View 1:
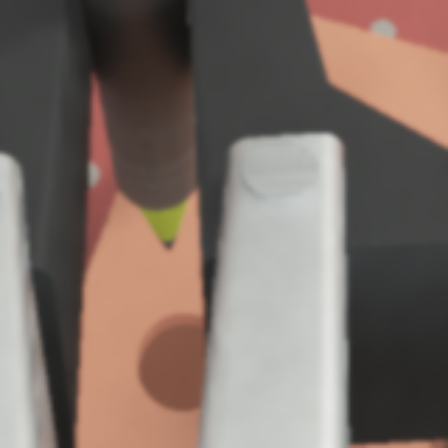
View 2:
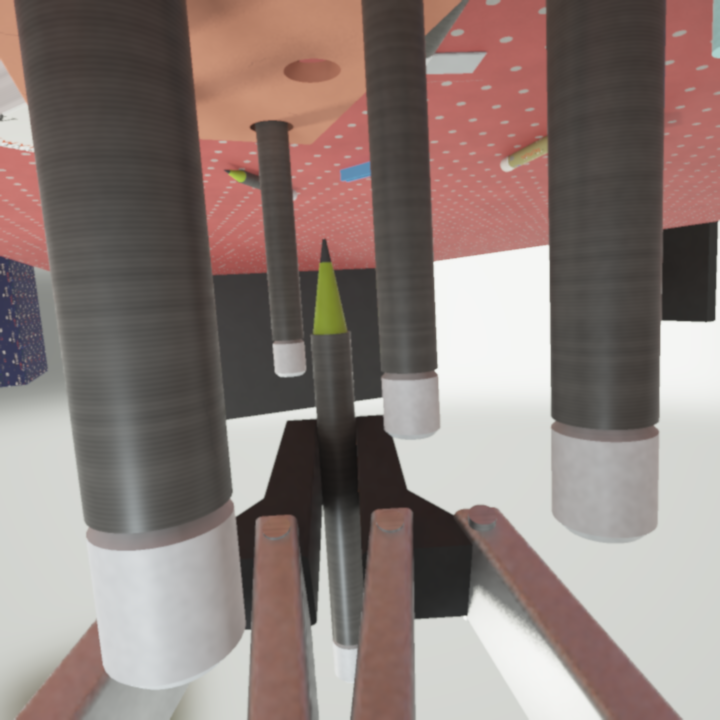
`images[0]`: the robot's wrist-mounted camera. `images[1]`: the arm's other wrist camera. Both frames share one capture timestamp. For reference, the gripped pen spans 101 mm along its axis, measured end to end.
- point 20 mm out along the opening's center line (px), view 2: (319, 174)
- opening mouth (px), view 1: (183, 361)
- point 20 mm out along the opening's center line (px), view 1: (175, 303)
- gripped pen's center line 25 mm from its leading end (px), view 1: (155, 143)
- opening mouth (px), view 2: (312, 71)
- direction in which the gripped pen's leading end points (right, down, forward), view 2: [-0.06, -0.99, -0.13]
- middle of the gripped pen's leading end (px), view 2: (324, 238)
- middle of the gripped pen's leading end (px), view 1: (169, 246)

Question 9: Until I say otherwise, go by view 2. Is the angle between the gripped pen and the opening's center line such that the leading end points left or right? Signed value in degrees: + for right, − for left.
0

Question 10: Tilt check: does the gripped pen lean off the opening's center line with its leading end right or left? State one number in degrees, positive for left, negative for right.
0
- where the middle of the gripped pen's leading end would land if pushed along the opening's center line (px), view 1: (182, 349)

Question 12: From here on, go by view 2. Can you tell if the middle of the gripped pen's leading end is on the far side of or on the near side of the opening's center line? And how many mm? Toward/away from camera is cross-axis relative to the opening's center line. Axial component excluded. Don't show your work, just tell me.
1 mm to the far side
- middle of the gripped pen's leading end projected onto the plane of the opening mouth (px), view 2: (313, 74)
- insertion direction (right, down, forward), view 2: [-0.06, -0.99, -0.13]
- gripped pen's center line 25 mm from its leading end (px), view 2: (331, 356)
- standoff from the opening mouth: 33 mm
